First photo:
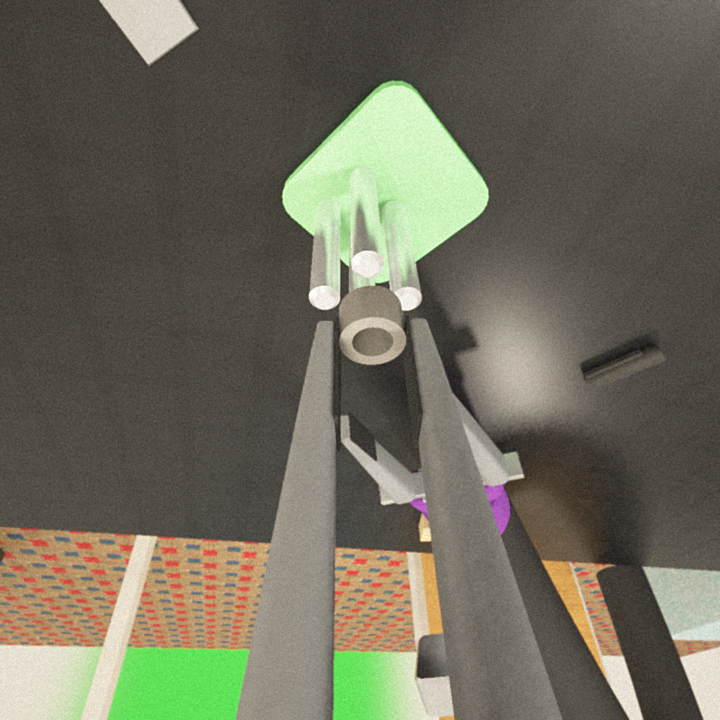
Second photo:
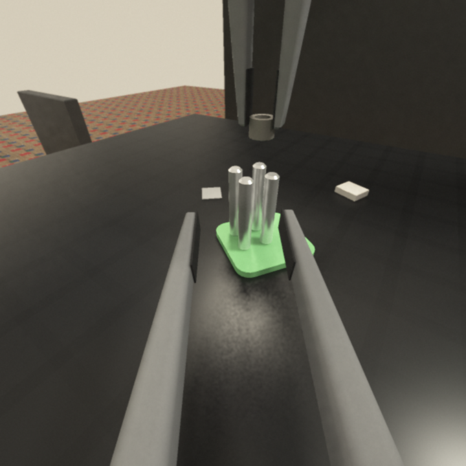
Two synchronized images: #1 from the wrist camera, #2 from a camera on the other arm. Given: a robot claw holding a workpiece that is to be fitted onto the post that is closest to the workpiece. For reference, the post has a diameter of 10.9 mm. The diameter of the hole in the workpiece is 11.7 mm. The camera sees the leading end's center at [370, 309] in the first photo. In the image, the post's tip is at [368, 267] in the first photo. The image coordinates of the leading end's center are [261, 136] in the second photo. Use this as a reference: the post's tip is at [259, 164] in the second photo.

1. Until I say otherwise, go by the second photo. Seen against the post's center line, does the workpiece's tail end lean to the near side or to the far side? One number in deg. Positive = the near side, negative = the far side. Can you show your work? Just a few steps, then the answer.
If it were straight, the workpiece would be seen about 74° from end-on
It's seen about 74° from end-on
Its tail end leans 74 - 74 = 0°
Answer: 0
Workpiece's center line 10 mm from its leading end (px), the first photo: [372, 332]
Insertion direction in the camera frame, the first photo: [-0.03, -0.74, 0.67]
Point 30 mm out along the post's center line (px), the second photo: [262, 124]
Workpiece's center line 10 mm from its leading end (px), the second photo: [262, 122]
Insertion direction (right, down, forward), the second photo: [0.00, 0.79, 0.61]
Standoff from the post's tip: 21.1 mm
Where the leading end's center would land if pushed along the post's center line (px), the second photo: [259, 164]
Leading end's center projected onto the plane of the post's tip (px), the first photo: [368, 267]
